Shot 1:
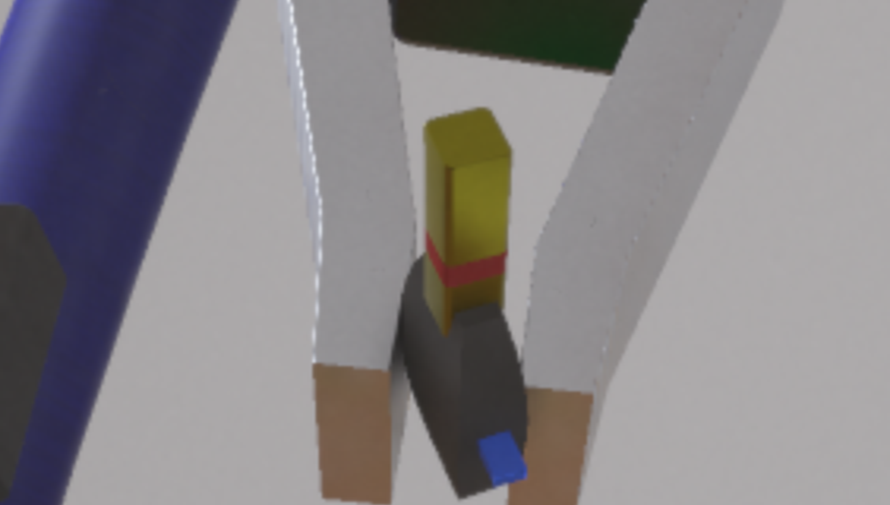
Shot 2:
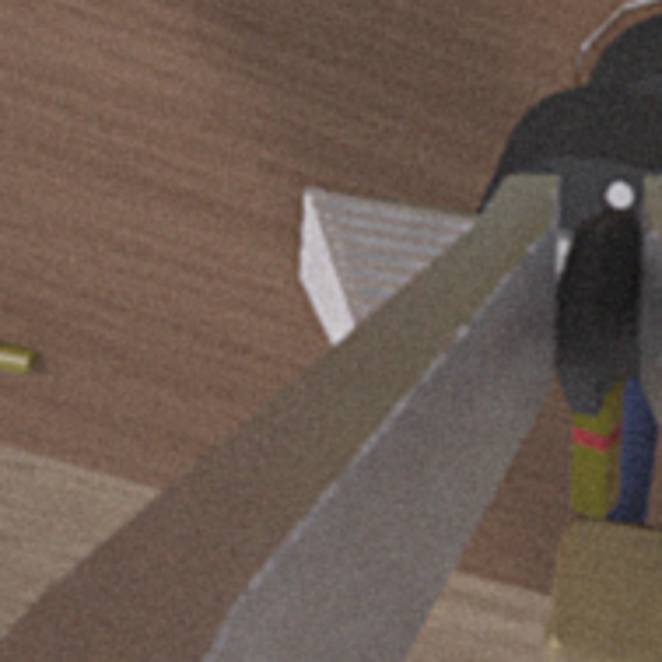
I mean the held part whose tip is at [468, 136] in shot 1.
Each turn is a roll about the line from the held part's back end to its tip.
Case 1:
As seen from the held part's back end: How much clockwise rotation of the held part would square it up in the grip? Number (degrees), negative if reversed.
-28
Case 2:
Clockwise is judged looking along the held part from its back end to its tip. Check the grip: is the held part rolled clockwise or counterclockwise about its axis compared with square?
Clockwise
